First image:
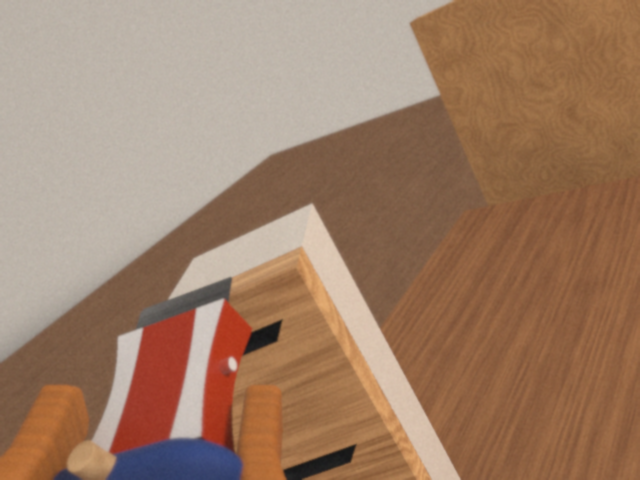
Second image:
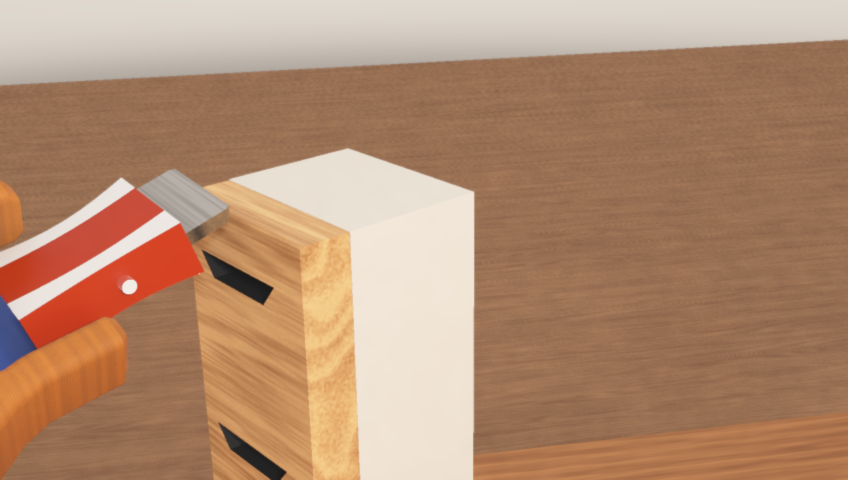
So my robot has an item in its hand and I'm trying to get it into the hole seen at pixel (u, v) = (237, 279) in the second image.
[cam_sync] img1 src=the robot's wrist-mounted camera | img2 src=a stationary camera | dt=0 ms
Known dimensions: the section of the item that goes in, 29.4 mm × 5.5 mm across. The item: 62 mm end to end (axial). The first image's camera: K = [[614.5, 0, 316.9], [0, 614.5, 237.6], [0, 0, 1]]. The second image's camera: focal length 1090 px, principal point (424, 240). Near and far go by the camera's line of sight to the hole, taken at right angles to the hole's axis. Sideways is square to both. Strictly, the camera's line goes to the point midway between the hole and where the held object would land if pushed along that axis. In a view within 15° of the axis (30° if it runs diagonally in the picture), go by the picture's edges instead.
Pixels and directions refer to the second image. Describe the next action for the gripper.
Swing the item's back end 15° up in the image and 15° closer to the camera, pivoting on its leading end. Move the item 19.6 mm down in the image and 6.3 mm farther from the camera. Then slide it straight in.
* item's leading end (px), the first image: (192, 298)
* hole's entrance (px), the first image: (240, 346)
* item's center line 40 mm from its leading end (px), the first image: (161, 437)
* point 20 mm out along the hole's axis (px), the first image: (226, 389)
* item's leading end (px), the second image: (205, 196)
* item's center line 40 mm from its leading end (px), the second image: (40, 295)
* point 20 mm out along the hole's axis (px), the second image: (157, 305)
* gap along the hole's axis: 4.7 mm
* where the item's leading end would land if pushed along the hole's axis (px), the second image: (224, 191)
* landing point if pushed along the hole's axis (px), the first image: (196, 290)
